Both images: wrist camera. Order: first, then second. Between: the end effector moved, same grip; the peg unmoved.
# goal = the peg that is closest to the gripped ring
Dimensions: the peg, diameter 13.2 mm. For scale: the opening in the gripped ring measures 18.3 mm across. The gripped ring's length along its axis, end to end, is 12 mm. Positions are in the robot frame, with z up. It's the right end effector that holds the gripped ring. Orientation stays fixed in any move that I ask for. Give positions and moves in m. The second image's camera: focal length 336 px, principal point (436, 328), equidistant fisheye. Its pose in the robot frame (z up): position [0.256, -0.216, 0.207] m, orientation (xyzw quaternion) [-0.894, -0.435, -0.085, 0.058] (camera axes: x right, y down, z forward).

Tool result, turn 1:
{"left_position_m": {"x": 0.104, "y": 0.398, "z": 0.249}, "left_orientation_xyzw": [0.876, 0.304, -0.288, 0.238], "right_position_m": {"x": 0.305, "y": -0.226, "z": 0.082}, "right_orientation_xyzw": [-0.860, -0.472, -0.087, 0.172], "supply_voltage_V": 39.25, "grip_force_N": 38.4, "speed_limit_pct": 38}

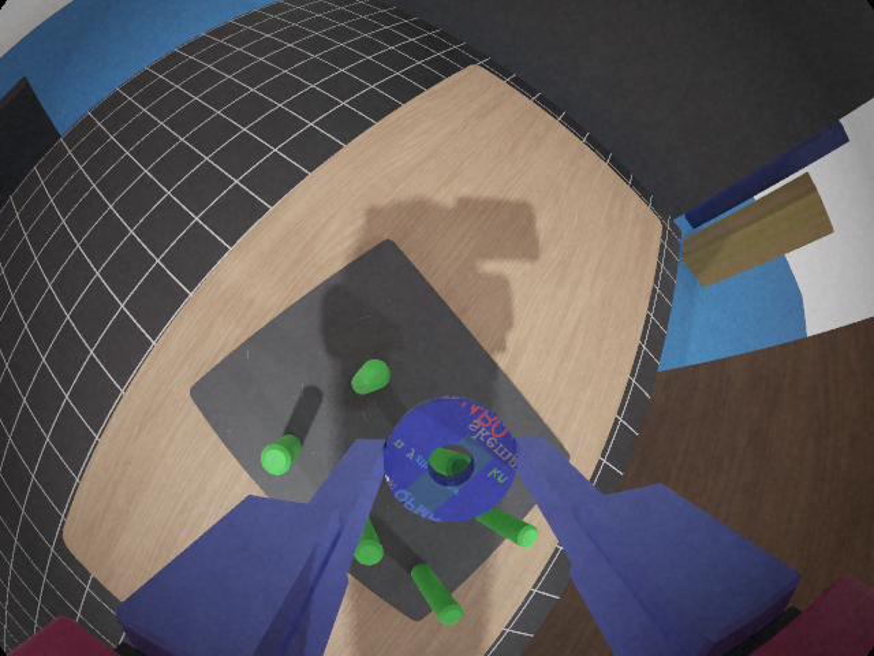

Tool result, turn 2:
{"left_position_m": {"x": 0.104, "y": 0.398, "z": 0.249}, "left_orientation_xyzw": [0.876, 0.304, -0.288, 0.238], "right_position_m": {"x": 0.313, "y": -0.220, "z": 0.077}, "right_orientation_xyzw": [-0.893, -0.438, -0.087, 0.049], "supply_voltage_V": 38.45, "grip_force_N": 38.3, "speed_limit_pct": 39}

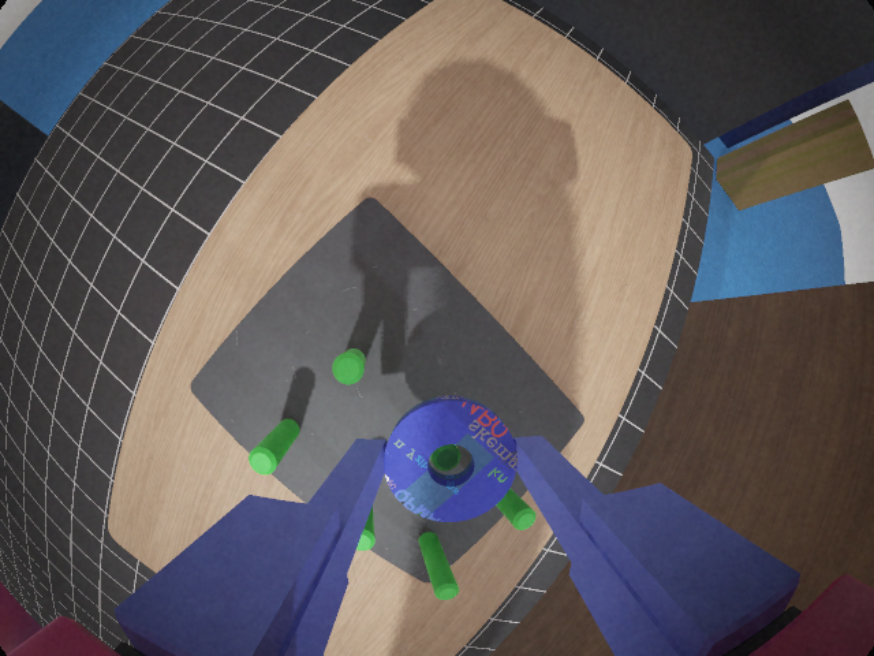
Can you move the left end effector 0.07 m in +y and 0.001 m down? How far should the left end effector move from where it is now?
{"x": 0.000, "y": 0.070, "z": -0.001}
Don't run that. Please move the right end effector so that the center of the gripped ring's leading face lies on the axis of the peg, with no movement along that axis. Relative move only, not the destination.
{"x": 0.003, "y": -0.002, "z": 0.000}
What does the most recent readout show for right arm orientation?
[-0.893, -0.438, -0.087, 0.049]
